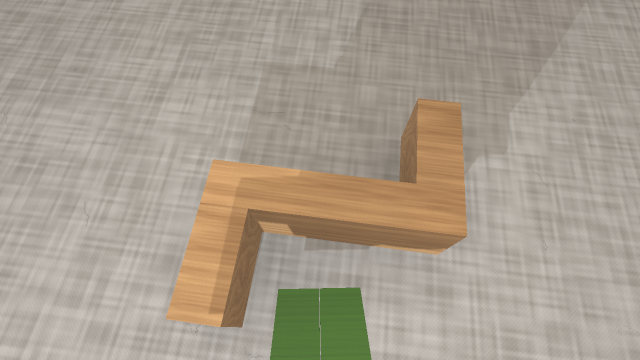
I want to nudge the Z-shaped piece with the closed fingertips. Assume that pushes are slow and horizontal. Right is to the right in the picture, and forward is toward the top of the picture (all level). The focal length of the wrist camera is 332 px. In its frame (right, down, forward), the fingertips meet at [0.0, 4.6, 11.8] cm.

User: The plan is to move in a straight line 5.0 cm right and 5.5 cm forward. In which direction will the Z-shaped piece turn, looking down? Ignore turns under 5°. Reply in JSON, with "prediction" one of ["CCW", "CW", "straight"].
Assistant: {"prediction": "CCW"}
